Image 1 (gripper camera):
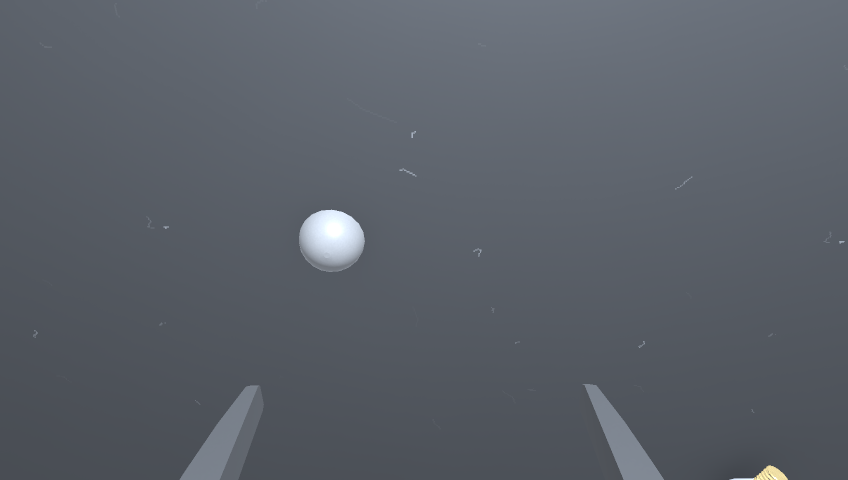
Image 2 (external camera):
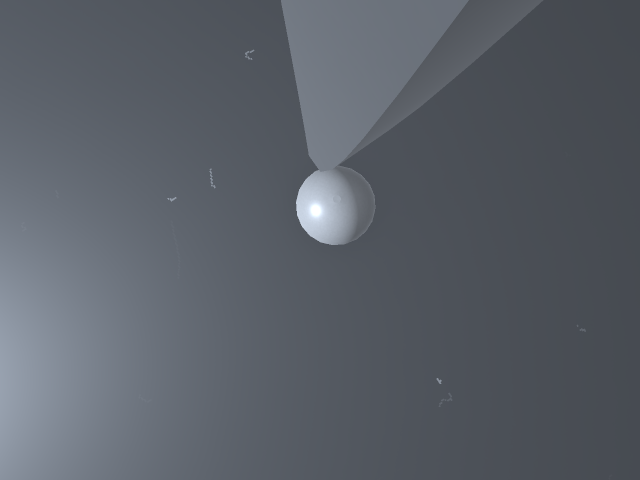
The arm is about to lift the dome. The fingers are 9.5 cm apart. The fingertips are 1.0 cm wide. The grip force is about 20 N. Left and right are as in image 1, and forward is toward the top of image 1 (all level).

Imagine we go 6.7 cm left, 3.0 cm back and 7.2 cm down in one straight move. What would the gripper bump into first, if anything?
Nothing
